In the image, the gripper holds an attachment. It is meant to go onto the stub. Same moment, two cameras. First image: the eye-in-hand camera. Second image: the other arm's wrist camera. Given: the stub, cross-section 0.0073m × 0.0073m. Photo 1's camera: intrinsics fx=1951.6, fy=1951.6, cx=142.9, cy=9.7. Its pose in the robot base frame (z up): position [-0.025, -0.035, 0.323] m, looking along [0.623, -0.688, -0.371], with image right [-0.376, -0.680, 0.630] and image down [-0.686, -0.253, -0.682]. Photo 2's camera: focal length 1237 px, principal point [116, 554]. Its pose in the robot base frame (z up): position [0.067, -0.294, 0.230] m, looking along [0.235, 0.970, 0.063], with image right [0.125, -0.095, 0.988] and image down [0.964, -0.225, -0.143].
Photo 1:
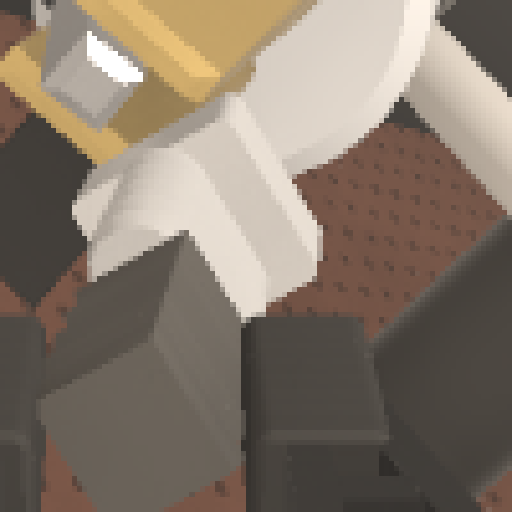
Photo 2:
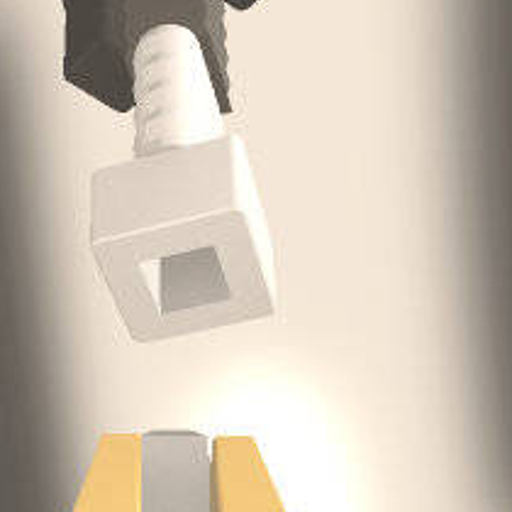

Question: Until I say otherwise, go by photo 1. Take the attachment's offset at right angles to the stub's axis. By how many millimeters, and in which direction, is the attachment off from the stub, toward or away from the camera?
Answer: 7.5 mm away from the camera
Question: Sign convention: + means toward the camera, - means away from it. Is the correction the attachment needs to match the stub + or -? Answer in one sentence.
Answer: The correction is +.
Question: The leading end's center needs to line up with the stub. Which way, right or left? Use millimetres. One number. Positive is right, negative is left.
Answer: -10.4
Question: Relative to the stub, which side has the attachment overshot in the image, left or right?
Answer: Right
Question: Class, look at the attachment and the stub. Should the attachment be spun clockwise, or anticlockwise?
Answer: anticlockwise
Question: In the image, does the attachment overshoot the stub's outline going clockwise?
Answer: Yes.
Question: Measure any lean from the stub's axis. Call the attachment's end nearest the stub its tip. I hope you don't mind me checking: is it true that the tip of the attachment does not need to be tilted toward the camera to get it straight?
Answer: No
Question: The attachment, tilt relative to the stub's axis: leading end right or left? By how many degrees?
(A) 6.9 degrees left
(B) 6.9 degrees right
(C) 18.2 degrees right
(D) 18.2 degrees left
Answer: B
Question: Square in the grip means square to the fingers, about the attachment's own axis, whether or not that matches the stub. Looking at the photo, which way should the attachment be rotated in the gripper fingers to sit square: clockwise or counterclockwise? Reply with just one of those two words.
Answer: clockwise
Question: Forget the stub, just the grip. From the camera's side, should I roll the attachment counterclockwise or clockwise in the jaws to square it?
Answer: clockwise
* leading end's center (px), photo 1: [205, 204]
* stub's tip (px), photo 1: [92, 87]
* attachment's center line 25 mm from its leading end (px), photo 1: [176, 295]
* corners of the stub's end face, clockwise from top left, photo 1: [88, 57], [123, 84], [95, 116], [61, 90]
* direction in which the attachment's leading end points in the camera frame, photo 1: [0.12, -0.19, 0.98]
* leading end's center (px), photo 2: [186, 281]
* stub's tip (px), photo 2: [172, 439]
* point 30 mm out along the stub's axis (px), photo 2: [170, 215]
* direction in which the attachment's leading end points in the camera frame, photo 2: [0.00, 0.85, -0.53]
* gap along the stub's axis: 11.5 mm
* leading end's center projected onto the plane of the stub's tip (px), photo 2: [187, 377]
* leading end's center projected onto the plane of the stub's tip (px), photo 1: [201, 160]
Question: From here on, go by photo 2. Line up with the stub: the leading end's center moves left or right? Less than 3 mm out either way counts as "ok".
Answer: ok
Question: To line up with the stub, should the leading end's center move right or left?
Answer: left
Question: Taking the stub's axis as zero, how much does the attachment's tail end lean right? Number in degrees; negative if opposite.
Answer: -0.9
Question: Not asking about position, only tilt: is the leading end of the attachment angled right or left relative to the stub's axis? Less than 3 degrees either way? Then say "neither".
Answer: neither
